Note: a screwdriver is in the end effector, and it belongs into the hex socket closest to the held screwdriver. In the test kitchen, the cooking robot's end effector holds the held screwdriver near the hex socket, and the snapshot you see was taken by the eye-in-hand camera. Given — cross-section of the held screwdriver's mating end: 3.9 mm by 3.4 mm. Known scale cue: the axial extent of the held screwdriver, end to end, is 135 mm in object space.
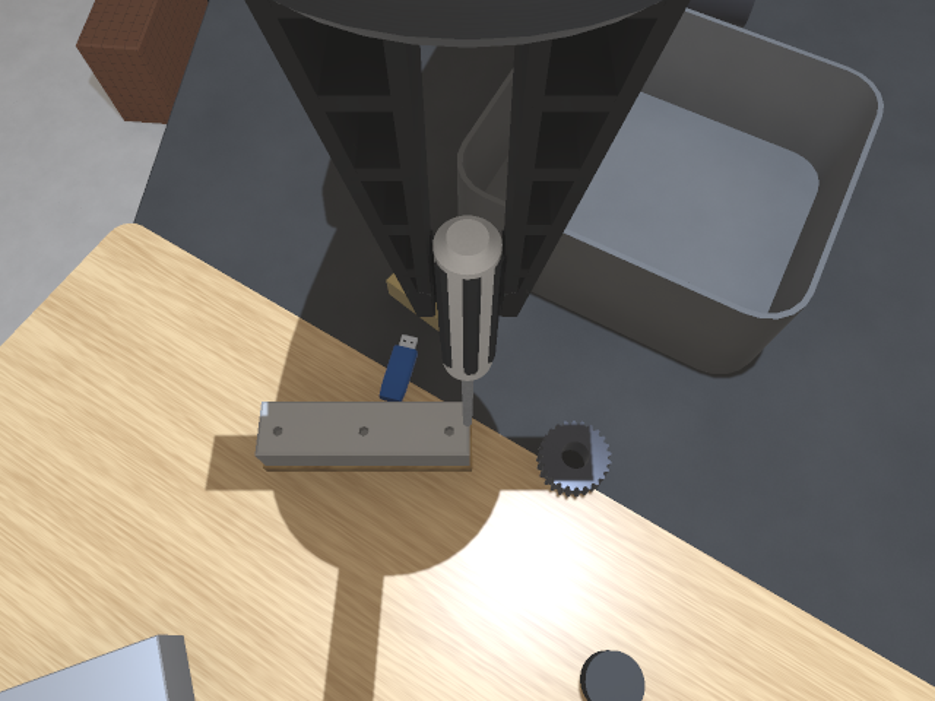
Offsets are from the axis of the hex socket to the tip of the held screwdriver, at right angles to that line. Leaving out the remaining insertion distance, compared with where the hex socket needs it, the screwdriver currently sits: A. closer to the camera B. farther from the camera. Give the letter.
A
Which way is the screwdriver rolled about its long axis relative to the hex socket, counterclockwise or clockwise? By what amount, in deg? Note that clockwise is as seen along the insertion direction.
Unclear from this view: somewhere between 21 degrees clockwise and 19 degrees counterclockwise. A closer look or another angle would help.
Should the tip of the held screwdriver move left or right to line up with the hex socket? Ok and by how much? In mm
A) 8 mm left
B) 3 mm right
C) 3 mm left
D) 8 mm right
A
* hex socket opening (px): (449, 430)
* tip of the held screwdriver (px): (467, 422)
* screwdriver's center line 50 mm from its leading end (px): (467, 376)
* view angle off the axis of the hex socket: 17 degrees
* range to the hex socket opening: 29.8 cm
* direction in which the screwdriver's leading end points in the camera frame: [0.00, 0.40, 0.92]
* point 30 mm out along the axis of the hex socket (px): (447, 408)
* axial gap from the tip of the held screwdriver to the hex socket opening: 22 mm
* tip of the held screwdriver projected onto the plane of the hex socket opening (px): (467, 437)
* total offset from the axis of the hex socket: 8 mm
